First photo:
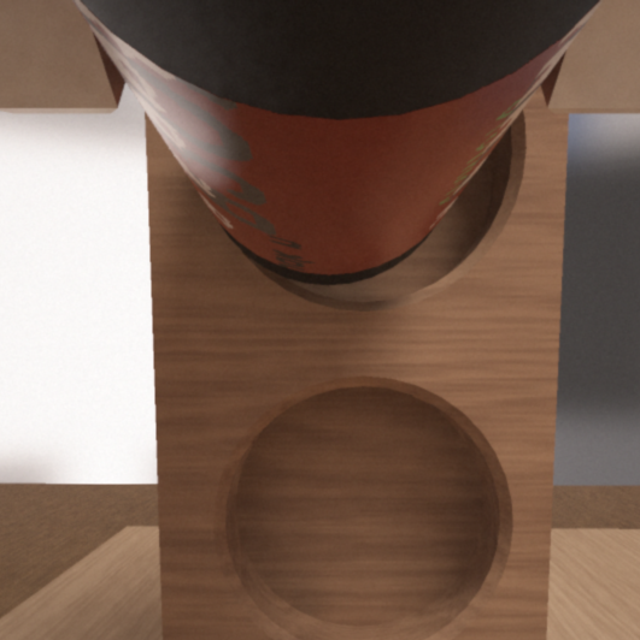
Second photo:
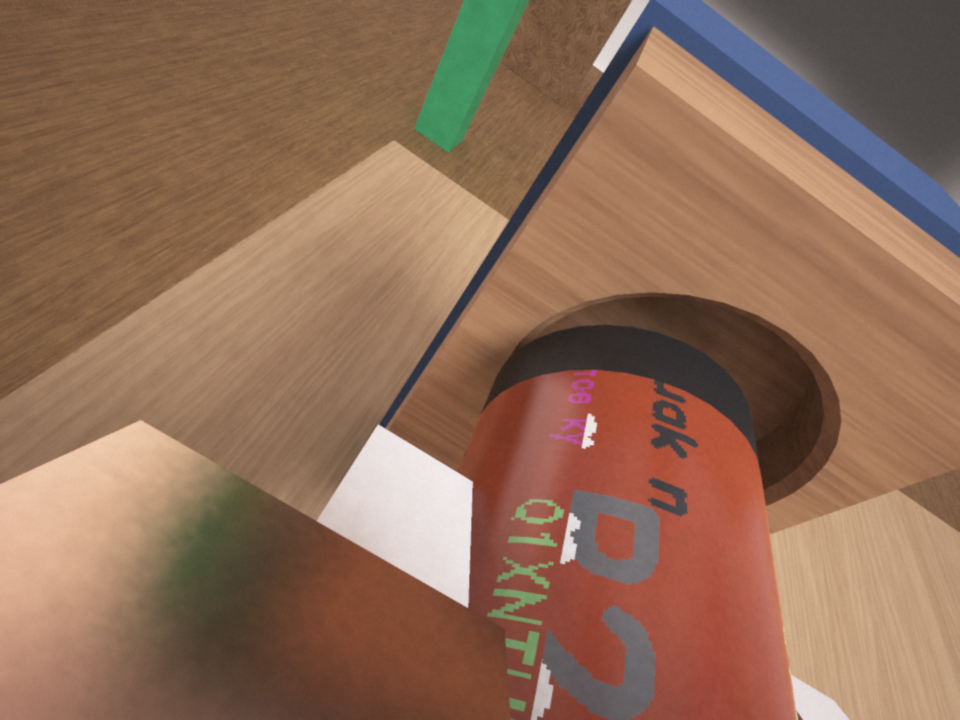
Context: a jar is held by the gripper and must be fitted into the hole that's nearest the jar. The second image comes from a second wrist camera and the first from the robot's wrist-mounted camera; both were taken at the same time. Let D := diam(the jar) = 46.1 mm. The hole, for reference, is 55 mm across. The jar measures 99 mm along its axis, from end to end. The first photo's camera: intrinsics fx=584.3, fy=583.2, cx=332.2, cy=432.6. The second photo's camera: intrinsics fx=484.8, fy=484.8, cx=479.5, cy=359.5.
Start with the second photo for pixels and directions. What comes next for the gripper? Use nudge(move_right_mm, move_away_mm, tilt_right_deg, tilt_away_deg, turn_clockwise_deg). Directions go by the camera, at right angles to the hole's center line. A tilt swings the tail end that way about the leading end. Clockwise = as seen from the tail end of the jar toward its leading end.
nudge(6.9, 2.0, -2, 0, 0)
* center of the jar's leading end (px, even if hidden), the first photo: (327, 157)
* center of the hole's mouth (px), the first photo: (365, 148)
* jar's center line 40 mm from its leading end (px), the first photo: (331, 22)
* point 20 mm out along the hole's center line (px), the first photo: (372, 98)
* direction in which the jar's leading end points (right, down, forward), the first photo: [-0.02, -0.09, 1.00]
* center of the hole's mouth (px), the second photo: (649, 425)
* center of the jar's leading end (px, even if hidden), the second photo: (611, 418)
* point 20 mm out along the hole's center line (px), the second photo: (640, 517)
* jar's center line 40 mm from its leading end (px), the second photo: (580, 641)
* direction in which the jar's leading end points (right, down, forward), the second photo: [0.29, -0.63, 0.72]
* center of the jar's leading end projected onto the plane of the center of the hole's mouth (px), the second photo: (612, 412)
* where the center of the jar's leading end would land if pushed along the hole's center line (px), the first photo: (328, 160)
